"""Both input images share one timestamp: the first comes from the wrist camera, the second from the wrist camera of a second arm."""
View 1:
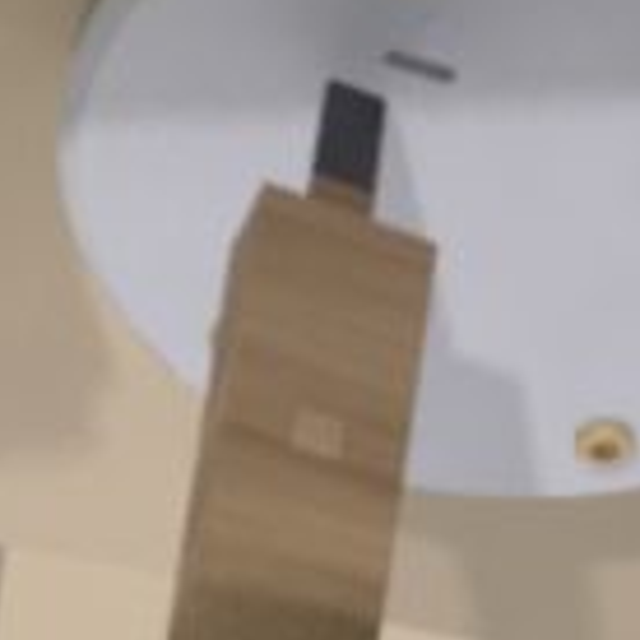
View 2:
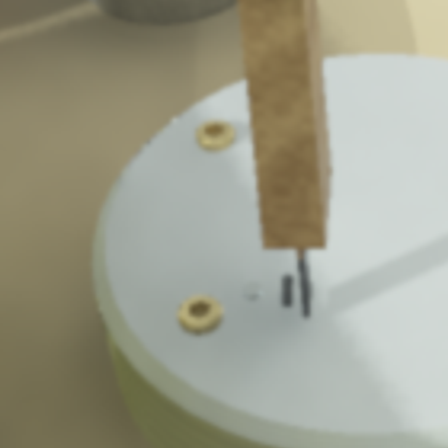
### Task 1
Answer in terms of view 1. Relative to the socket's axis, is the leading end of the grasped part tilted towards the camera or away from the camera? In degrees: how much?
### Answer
1° away
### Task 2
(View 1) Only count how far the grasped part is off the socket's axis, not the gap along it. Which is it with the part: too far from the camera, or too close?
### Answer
Too far from the camera, 1.2 mm.
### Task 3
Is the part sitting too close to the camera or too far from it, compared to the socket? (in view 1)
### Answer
Too far
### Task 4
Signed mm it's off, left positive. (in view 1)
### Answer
3.6 mm
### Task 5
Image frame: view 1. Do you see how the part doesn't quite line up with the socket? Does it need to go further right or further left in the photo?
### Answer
It needs to go further right.
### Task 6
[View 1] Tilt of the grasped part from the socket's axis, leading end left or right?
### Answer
right
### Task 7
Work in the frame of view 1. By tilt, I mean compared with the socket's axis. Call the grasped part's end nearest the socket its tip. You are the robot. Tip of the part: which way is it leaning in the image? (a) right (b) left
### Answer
a
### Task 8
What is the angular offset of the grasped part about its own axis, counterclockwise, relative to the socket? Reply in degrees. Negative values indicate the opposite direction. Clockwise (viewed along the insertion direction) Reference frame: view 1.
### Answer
-3
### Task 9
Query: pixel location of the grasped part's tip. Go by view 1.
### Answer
(356, 92)
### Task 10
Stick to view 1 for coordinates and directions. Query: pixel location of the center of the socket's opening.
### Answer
(419, 66)
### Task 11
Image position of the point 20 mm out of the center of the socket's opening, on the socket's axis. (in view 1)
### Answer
(403, 310)
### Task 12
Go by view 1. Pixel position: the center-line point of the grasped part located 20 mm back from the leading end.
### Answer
(319, 335)
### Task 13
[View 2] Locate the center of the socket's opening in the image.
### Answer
(287, 290)
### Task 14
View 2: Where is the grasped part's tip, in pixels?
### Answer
(307, 303)
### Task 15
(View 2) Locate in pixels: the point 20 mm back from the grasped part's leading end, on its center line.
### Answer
(293, 153)
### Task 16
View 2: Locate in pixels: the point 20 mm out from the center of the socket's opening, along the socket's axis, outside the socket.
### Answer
(271, 137)
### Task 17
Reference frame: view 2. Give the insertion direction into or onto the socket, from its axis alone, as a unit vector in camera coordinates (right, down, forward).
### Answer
[0.00, 0.70, 0.72]
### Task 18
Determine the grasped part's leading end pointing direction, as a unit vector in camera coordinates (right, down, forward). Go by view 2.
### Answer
[0.00, 0.67, 0.74]
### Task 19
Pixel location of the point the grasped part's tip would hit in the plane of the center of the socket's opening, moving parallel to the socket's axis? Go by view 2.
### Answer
(308, 312)
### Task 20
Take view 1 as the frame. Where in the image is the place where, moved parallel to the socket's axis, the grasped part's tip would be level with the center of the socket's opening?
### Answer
(358, 77)
